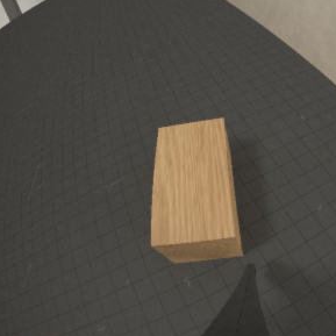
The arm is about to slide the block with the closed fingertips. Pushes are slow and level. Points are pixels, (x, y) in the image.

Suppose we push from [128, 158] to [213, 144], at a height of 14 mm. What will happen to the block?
It slides, and turns clockwise by about 35° (seen from above).
